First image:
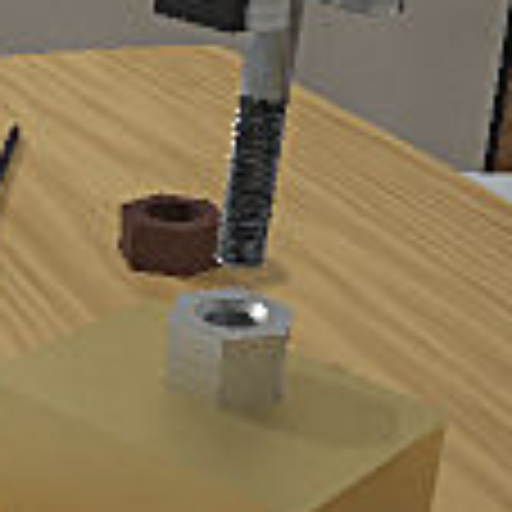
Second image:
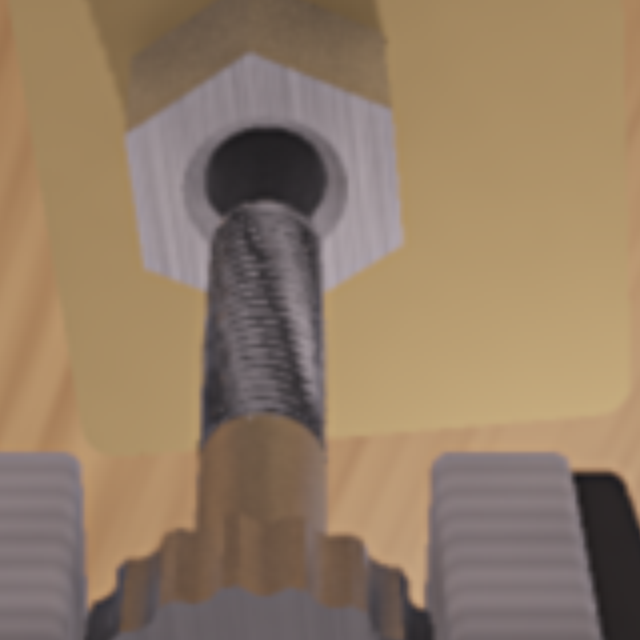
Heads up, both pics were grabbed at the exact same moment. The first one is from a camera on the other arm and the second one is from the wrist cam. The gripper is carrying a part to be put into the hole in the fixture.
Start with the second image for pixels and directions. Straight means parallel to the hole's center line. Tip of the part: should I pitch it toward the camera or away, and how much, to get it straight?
Toward, 3°
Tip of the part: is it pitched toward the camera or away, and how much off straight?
Away, 3°
